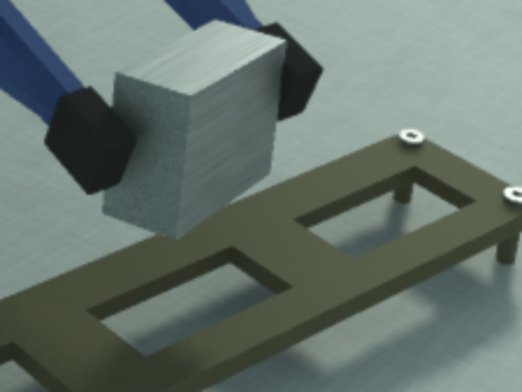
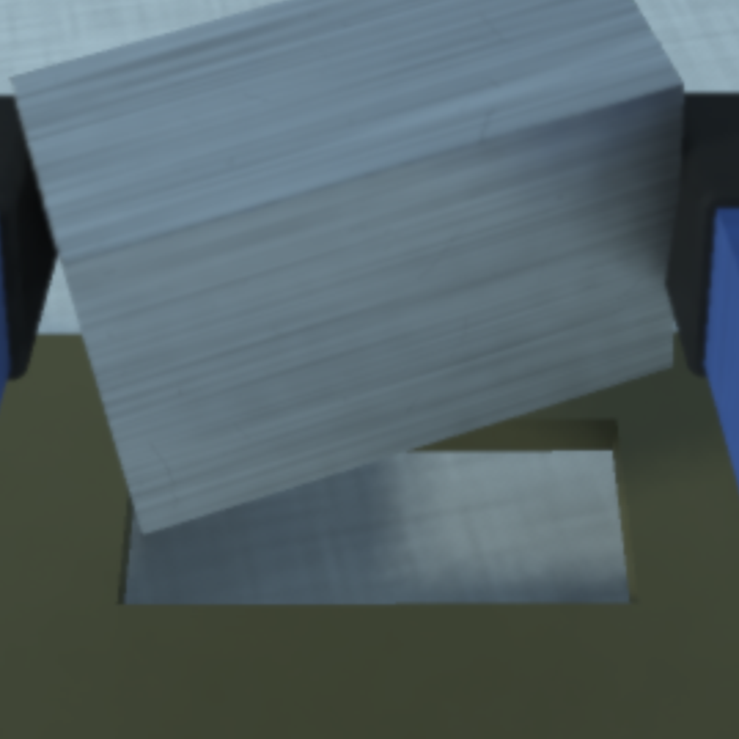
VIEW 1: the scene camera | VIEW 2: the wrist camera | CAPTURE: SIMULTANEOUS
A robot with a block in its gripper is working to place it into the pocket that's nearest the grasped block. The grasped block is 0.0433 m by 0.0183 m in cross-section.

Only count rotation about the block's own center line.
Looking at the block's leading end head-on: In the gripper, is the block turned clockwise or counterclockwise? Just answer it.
Clockwise
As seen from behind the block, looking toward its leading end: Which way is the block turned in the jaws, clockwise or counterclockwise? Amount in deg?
Counterclockwise, 17°
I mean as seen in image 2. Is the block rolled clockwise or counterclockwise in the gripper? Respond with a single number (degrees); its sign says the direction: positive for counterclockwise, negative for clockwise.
17
